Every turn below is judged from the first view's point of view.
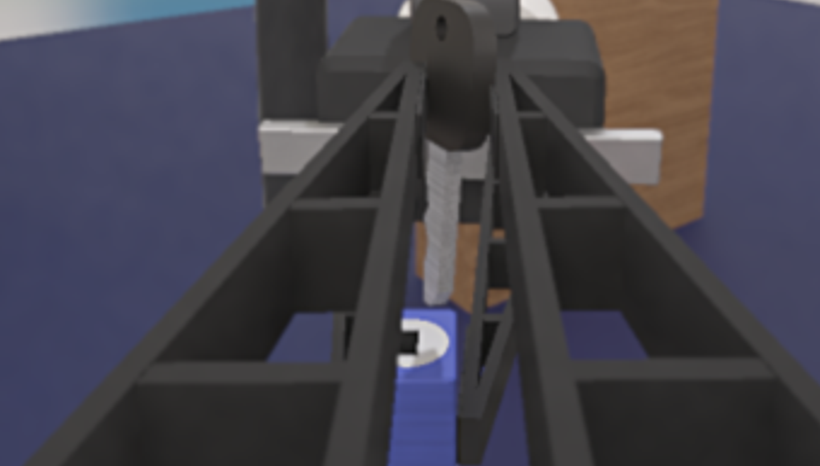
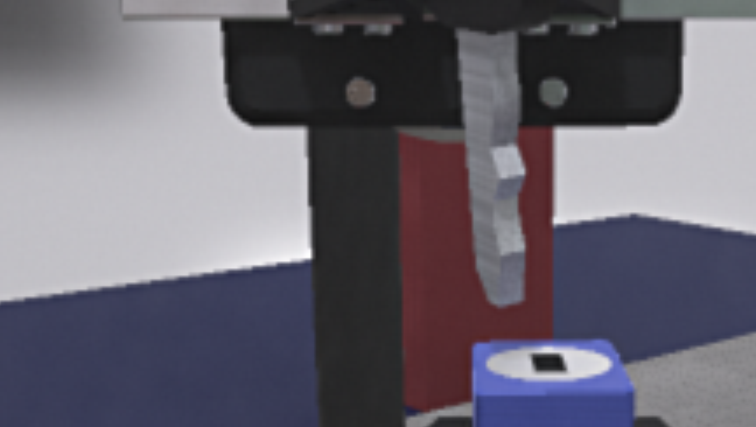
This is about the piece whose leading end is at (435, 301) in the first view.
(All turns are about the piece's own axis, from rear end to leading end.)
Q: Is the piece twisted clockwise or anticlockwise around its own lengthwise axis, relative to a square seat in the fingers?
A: anticlockwise
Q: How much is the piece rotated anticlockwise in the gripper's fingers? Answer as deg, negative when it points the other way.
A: +26
